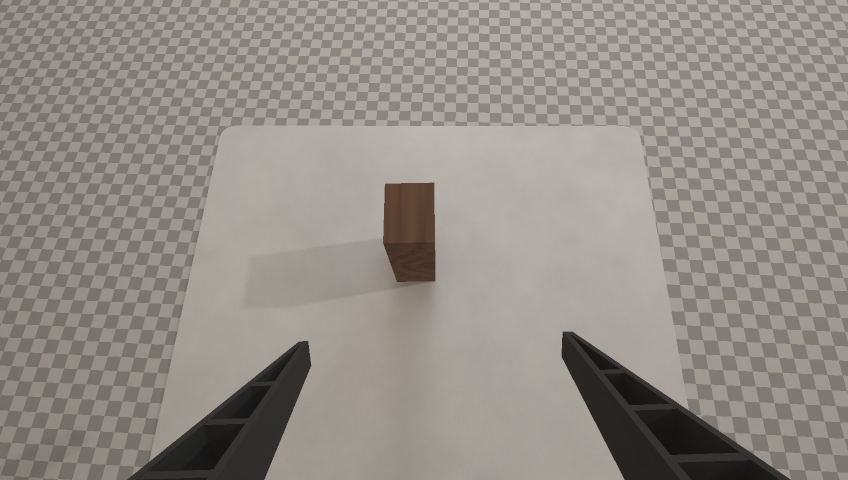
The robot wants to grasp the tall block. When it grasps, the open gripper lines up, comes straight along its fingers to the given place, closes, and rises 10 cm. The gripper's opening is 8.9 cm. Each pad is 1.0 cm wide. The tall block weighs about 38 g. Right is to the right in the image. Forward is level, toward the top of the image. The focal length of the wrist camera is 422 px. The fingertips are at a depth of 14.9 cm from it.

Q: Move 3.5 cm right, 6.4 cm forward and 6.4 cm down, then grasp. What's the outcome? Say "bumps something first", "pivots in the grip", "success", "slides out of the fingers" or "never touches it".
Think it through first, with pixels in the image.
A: Open fingertips: [416, 242] and [580, 236]
Their height above the table: 5.3 cm
Way in: a finger hits the tall block at [415, 244].
Answer: bumps something first

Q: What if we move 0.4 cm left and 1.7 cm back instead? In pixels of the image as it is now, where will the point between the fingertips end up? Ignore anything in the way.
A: [424, 401]

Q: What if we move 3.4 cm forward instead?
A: [435, 256]
